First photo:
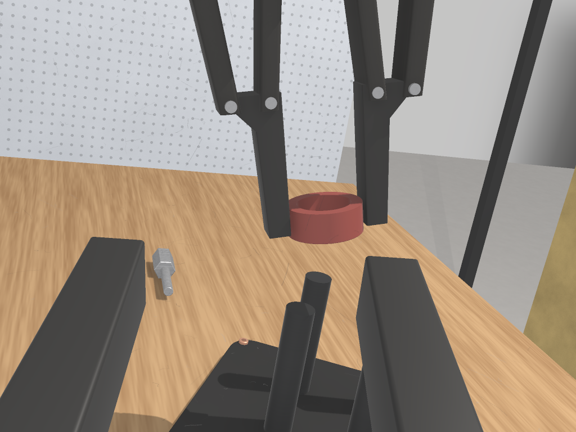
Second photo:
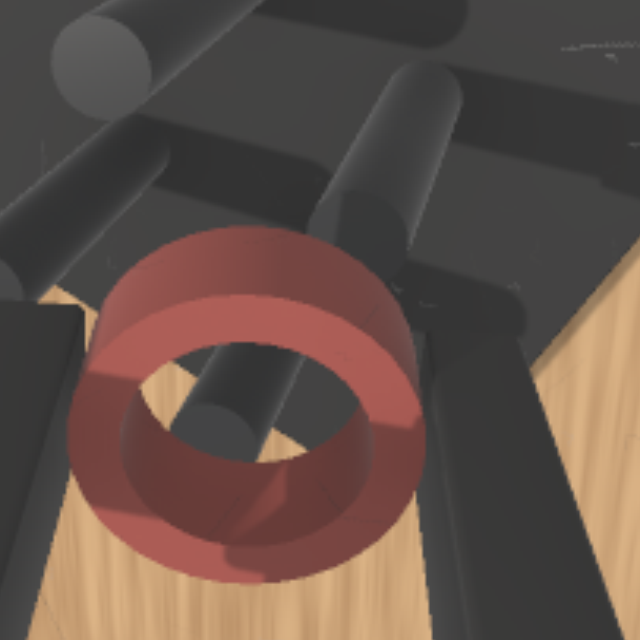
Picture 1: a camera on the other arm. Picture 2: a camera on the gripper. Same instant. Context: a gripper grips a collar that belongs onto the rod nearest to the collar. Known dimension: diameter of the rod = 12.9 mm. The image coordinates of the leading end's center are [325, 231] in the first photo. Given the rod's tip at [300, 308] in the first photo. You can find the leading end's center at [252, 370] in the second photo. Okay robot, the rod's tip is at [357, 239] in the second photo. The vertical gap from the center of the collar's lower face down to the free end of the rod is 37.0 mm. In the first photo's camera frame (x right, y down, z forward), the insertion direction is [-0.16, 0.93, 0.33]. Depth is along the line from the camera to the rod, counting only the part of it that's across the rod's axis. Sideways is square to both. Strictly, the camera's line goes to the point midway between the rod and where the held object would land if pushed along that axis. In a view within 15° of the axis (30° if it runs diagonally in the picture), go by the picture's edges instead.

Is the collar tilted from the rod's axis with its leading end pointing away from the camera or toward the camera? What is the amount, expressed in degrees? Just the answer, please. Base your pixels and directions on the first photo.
0°
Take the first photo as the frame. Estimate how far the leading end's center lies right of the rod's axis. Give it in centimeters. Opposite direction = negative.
+0.4
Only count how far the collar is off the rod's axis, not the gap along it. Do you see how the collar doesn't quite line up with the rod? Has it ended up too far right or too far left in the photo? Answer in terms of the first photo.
It's ended up too far right.
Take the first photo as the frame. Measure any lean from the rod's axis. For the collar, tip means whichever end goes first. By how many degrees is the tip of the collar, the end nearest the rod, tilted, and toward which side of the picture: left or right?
13° to the right
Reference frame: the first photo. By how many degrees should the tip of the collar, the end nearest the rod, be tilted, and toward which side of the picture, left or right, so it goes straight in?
13° to the left
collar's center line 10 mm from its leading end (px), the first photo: [324, 208]
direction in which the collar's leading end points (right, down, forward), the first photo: [0.07, 0.95, 0.31]
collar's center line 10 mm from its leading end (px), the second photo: [248, 432]
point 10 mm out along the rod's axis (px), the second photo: [342, 272]
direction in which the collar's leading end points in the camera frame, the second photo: [0.00, -0.49, 0.87]
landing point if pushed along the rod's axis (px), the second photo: [328, 228]
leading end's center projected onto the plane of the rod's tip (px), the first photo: [309, 310]
